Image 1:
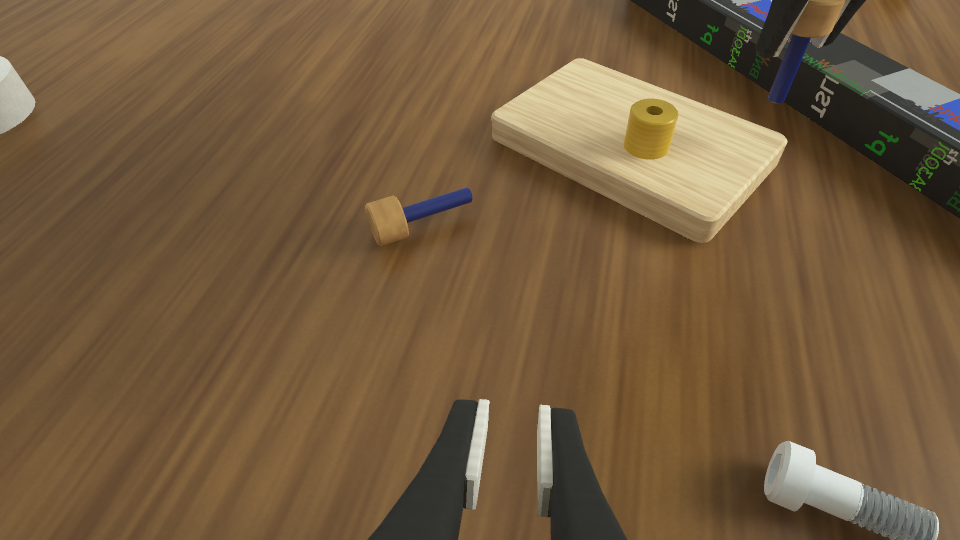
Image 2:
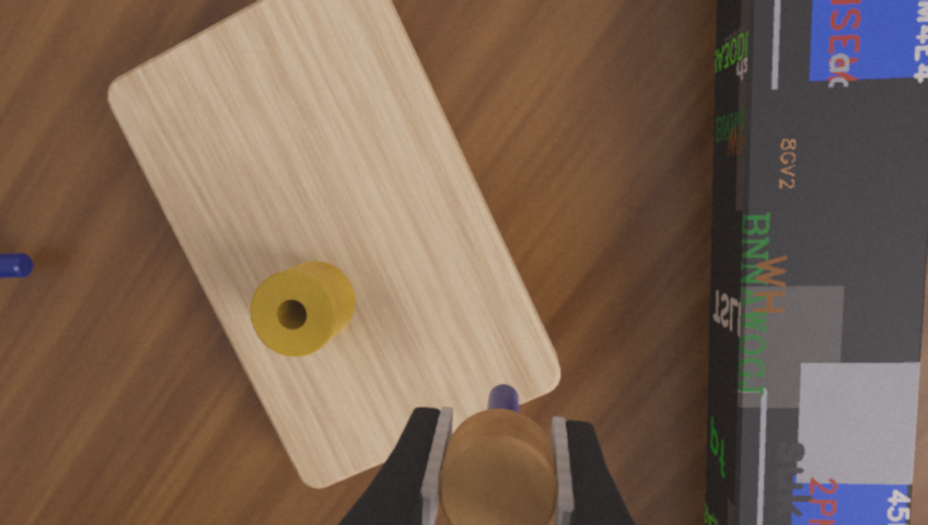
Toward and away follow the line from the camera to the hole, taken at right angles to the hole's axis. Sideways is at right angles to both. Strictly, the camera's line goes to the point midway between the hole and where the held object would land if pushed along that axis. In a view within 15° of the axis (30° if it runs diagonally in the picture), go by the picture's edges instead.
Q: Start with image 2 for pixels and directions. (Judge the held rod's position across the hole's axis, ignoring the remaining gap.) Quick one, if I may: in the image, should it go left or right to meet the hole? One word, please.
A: left
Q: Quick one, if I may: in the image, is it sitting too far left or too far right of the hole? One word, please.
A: right
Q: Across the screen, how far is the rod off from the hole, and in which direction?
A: 33.8 mm to the right
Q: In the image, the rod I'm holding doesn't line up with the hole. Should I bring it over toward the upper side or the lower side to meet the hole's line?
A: upper
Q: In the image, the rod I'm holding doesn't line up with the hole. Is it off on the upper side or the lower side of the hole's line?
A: lower
